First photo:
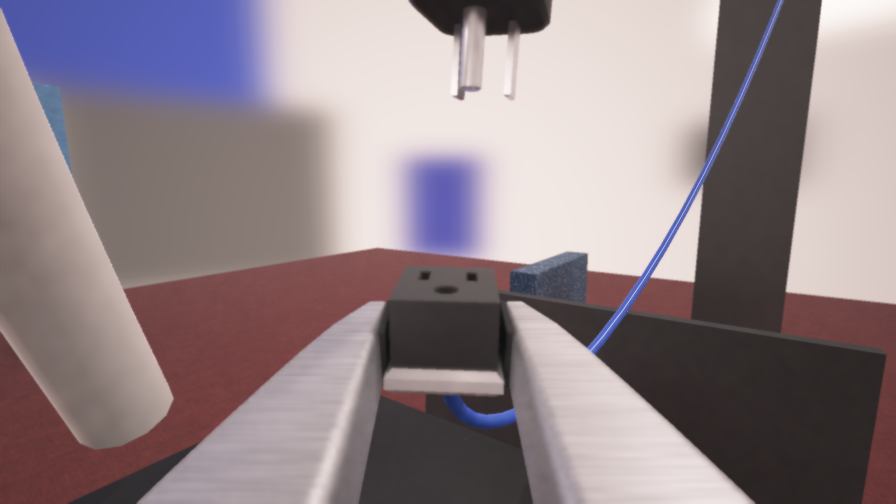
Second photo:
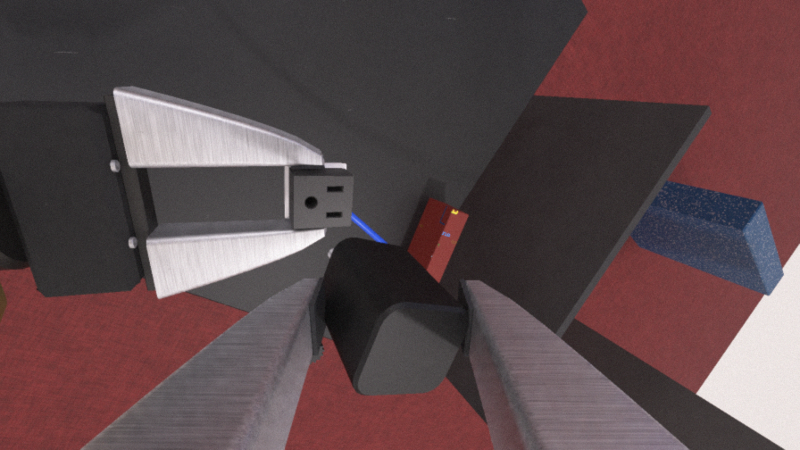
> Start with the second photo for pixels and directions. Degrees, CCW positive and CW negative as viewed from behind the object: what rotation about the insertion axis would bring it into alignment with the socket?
16°
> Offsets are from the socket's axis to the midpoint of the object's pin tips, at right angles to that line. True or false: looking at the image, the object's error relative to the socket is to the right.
False
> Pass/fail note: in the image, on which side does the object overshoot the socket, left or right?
Left
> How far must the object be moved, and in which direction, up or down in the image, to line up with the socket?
6.5 mm up
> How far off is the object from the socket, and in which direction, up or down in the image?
6.5 mm down
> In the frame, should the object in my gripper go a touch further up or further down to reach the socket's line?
up
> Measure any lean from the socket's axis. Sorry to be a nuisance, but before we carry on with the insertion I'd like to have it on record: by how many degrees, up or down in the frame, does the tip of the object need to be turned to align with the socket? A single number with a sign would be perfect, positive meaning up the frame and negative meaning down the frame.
-3°
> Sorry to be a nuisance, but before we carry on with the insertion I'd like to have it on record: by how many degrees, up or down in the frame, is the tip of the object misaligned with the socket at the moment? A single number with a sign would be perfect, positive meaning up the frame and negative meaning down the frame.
+3°
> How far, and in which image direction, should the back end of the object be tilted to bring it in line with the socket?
2° to the left
